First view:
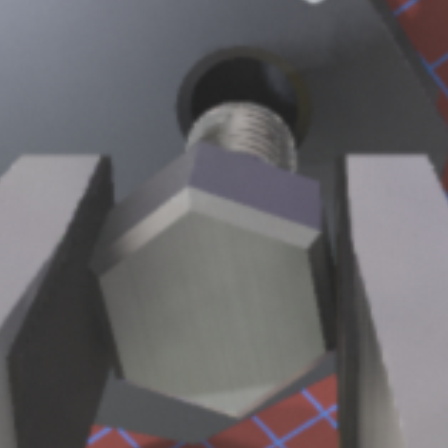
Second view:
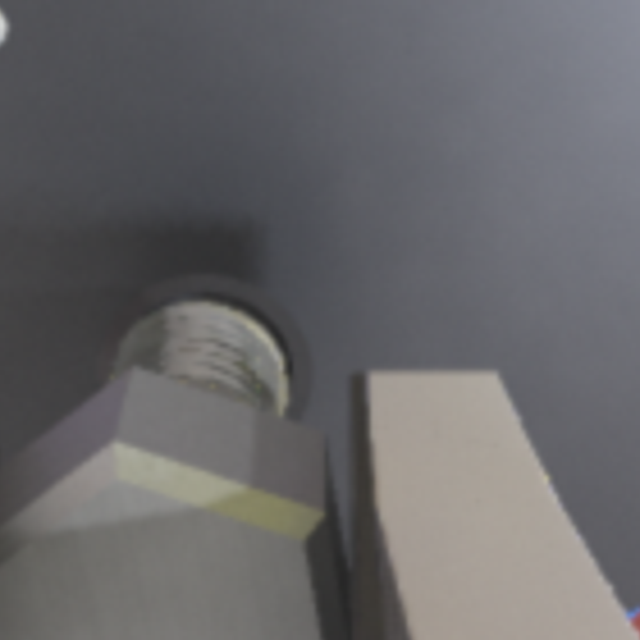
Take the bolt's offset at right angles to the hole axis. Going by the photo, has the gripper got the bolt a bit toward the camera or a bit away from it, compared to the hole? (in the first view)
A bit away from the camera, 3 mm.
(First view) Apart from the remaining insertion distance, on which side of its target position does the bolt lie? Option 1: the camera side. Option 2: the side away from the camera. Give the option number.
2
